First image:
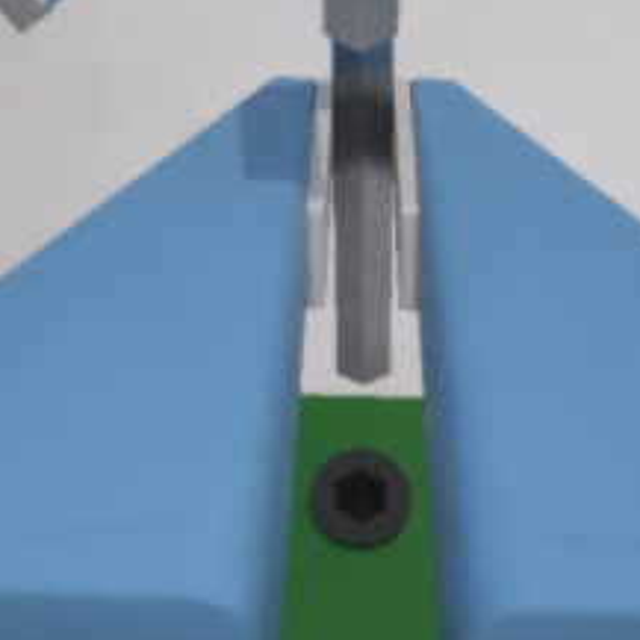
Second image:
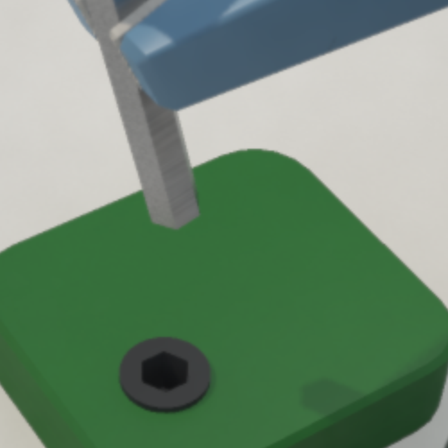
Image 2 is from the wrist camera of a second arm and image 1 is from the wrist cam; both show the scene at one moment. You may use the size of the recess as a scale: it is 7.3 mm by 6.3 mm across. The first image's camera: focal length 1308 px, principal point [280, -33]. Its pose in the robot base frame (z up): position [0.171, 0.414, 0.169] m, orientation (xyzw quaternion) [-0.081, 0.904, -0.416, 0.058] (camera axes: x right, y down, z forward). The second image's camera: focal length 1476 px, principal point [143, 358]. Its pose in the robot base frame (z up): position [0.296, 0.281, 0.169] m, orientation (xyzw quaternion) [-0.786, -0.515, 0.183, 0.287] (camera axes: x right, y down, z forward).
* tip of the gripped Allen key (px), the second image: [175, 209]
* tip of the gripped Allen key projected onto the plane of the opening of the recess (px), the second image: [170, 367]
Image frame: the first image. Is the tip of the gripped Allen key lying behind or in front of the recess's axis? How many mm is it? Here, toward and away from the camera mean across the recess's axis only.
1.0 mm in front
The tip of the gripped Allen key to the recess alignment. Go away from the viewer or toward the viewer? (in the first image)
away
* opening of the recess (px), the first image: [360, 494]
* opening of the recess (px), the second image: [165, 371]
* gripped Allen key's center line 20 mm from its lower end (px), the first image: [363, 215]
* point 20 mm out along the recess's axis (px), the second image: [167, 269]
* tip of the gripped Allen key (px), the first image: [363, 365]
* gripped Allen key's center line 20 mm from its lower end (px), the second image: [144, 97]
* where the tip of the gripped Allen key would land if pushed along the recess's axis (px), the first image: [362, 502]
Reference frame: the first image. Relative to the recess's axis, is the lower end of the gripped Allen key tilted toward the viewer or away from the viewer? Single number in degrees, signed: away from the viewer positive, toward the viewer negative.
-13
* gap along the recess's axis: 29.6 mm
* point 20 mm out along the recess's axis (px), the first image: [361, 405]
